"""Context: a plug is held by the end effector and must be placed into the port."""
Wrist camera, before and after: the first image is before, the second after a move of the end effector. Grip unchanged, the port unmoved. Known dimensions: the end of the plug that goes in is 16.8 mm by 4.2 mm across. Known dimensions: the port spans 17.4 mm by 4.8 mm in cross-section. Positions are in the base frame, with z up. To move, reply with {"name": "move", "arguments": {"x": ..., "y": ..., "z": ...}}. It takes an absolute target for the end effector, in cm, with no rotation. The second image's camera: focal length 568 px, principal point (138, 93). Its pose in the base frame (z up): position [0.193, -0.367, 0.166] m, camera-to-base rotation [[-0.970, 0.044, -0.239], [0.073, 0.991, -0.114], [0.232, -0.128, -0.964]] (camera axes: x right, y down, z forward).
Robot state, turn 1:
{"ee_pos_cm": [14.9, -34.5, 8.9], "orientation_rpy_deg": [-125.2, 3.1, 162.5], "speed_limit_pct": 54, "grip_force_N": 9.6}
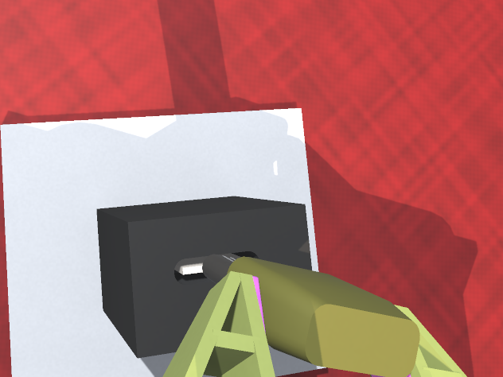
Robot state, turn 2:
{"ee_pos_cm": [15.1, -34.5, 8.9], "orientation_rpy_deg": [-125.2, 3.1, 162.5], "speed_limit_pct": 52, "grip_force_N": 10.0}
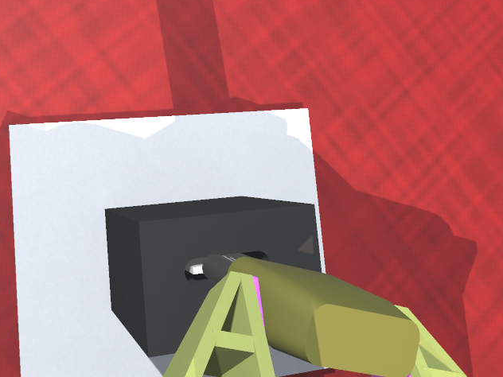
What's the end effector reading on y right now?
-34.5
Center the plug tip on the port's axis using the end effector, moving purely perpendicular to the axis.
{"name": "move", "arguments": {"x": 15.0, "y": -34.4, "z": 8.9}}
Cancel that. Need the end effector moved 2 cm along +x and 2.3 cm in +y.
{"name": "move", "arguments": {"x": 17.1, "y": -32.2, "z": 8.9}}
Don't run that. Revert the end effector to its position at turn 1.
{"name": "move", "arguments": {"x": 14.9, "y": -34.5, "z": 8.9}}
